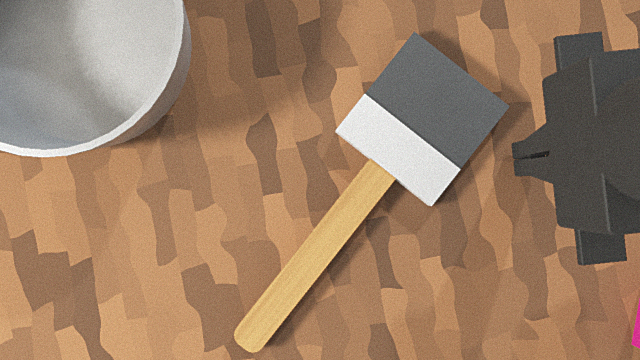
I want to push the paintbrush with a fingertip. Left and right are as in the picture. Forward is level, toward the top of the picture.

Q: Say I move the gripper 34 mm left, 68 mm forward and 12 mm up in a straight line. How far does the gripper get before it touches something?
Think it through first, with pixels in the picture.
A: Path of the gripper's tip: [524, 158] to [468, 35]
Height above the table: 5 mm to 17 mm
After 18 mm, a finger hits the paintbrush at [500, 115].
Answer: About 18 mm
